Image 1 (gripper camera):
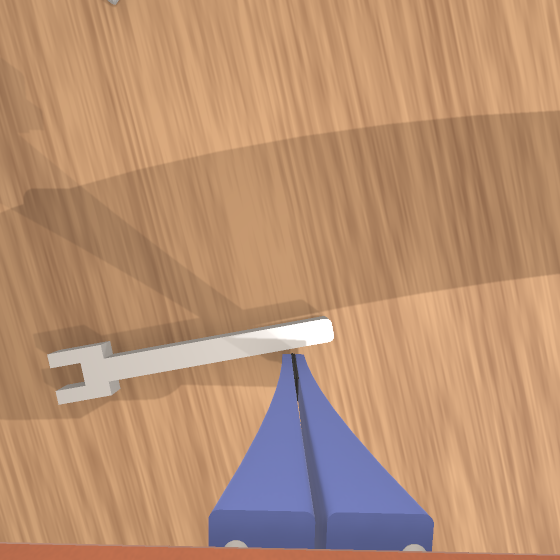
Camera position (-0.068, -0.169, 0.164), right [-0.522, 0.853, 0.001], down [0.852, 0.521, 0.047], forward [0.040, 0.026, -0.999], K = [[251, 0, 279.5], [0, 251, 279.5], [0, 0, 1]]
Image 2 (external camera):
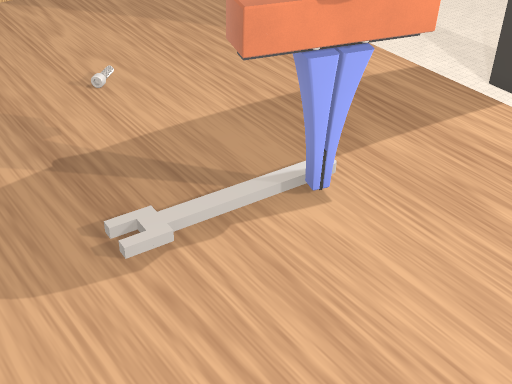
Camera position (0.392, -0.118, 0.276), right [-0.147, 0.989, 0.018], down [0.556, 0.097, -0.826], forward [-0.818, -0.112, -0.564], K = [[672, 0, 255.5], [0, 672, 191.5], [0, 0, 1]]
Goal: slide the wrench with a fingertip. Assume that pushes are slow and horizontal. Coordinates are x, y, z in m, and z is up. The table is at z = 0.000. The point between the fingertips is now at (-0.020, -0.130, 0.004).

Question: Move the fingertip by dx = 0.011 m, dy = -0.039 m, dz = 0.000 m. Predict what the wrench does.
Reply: It slides, and turns counterclockwise by about 10° (seen from above).
